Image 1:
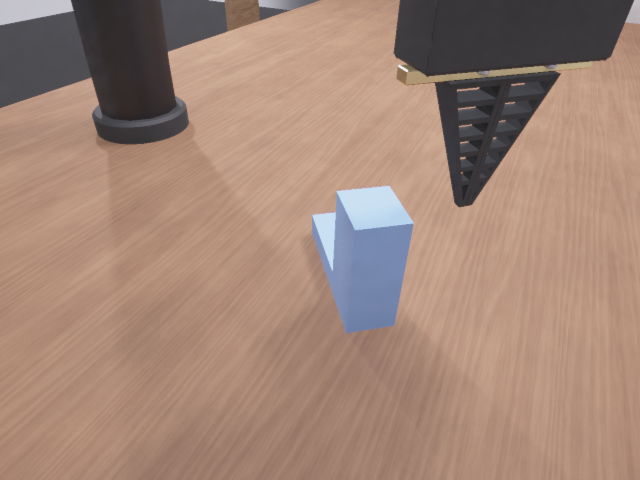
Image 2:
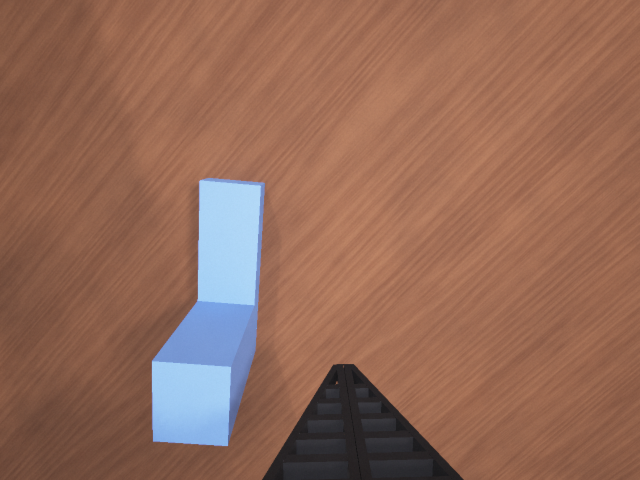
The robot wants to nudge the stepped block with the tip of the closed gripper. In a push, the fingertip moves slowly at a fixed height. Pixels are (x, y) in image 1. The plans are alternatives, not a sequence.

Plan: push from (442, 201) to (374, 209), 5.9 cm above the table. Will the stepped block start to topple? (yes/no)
yes

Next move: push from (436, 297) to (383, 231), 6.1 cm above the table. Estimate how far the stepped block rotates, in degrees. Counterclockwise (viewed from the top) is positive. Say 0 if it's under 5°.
0

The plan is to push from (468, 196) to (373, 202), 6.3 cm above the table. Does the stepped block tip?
Yes

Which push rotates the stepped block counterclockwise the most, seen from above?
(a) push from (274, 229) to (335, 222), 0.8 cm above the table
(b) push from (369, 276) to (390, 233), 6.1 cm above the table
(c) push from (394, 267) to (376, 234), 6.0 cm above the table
(b)

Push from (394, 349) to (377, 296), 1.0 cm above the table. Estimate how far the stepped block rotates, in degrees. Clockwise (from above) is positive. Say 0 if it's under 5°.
-6

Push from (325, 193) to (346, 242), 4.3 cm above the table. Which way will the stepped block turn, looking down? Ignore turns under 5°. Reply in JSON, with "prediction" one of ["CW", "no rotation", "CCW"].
{"prediction": "CCW"}

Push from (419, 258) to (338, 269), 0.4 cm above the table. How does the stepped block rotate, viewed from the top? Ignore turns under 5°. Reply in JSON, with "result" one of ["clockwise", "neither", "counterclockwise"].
{"result": "counterclockwise"}

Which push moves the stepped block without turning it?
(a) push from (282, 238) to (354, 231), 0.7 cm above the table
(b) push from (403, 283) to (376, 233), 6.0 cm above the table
(b)
